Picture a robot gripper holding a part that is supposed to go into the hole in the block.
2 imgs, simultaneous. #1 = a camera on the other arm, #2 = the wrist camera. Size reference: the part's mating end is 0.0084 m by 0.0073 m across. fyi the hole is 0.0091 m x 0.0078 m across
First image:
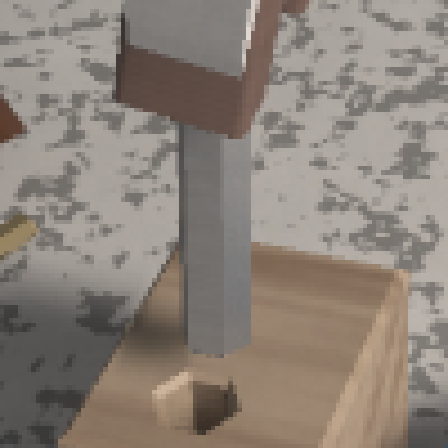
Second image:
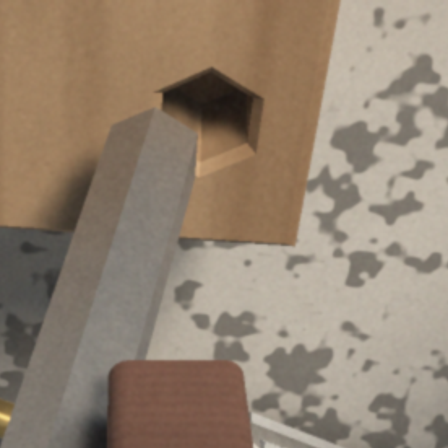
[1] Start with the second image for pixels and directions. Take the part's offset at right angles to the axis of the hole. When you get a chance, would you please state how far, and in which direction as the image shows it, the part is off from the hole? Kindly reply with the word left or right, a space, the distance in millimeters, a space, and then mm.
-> left 4.2 mm
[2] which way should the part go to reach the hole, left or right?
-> right
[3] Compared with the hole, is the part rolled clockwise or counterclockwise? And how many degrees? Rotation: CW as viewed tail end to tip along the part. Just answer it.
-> 3° counterclockwise
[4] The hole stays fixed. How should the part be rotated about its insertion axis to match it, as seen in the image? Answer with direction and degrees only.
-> clockwise 3 degrees
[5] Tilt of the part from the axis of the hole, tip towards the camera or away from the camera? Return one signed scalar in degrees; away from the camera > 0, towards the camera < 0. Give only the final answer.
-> 1
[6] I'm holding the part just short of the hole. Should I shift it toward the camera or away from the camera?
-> I should shift it away from the camera.
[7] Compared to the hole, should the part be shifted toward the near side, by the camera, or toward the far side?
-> Toward the far side, 1.6 mm.
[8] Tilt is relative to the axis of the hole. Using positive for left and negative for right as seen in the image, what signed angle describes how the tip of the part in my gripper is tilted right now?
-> -8°
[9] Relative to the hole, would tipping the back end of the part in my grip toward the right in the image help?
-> Yes
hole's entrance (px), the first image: x=195, y=401
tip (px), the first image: x=216, y=340
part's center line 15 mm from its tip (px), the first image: x=215, y=228
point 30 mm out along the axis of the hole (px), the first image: x=175, y=194
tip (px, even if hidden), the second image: x=154, y=147
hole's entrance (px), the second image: x=205, y=123
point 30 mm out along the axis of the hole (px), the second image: x=197, y=356
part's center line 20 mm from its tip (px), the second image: x=108, y=298
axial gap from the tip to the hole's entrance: 6.0 mm
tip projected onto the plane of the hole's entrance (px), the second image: x=157, y=106
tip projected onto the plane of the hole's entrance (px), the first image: x=220, y=378
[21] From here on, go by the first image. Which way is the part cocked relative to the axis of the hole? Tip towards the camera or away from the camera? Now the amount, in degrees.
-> 7° towards
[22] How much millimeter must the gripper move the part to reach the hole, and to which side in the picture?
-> 3.0 mm to the left
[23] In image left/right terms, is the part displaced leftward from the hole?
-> No
